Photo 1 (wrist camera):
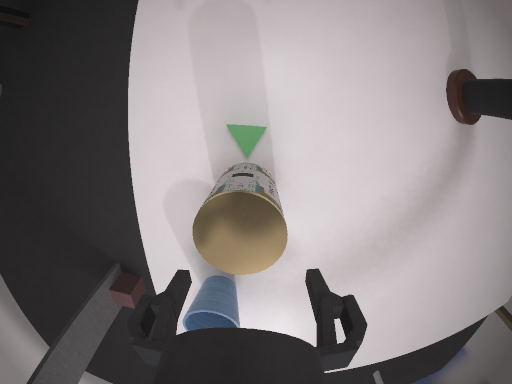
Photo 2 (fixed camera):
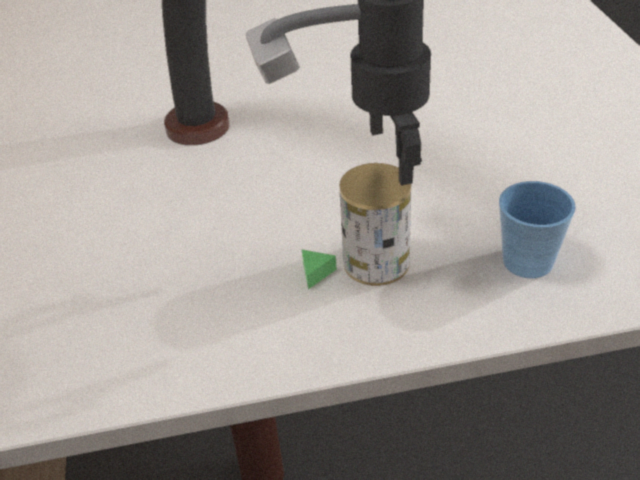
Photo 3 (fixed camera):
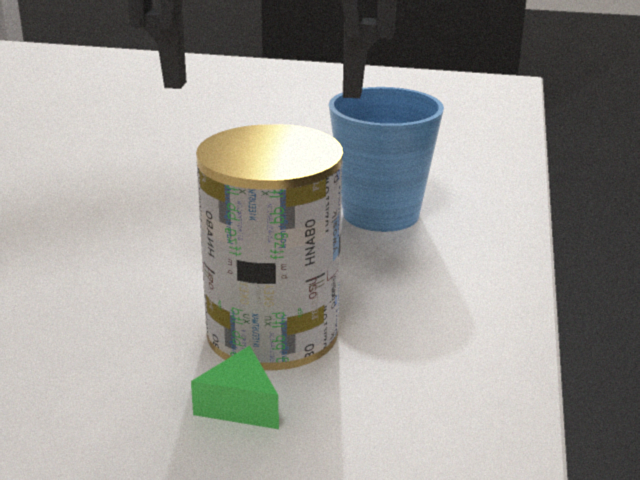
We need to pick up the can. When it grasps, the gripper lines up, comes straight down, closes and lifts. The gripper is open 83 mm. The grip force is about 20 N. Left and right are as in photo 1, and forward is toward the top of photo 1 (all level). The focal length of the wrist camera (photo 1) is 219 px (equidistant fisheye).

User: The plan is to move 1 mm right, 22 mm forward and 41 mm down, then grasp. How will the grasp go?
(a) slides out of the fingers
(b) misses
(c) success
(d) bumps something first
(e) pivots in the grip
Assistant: d

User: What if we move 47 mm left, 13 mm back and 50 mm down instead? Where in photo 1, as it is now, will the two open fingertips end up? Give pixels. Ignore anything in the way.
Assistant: [161, 250] and [244, 252]

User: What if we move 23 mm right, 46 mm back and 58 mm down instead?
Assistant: [232, 275] and [311, 273]

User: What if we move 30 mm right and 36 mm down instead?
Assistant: [236, 251] and [331, 247]

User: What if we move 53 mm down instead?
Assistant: [205, 240] and [295, 238]

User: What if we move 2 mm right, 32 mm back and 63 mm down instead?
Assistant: [212, 261] and [292, 260]

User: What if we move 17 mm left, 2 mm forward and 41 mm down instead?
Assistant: [183, 243] and [277, 244]

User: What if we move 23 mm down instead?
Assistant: [197, 258] and [300, 257]

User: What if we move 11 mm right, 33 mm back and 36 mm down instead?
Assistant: [217, 280] and [306, 278]
